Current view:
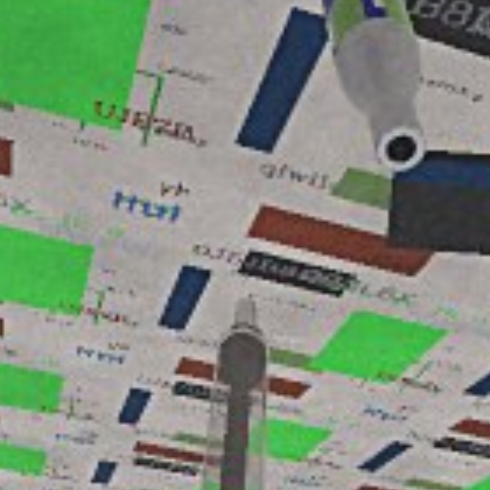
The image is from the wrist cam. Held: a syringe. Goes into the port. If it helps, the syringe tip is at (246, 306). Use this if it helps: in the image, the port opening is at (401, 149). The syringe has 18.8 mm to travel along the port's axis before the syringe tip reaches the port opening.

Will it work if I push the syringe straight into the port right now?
No. Swing the syringe's tail end 13° further from the camera, pivoting on its leading end. Move the syringe 33.2 mm to the right and 15.6 mm nearer to the camera. Then guide it straight in.
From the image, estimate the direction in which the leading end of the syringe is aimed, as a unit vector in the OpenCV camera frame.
[0.00, -0.58, 0.81]
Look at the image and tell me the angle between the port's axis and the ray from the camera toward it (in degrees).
32°
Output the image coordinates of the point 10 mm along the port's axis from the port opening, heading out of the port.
(408, 179)
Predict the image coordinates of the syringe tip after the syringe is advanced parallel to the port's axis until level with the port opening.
(242, 246)
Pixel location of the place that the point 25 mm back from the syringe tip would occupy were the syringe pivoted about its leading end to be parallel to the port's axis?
(252, 399)
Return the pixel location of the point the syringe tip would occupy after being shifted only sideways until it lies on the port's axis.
(416, 206)
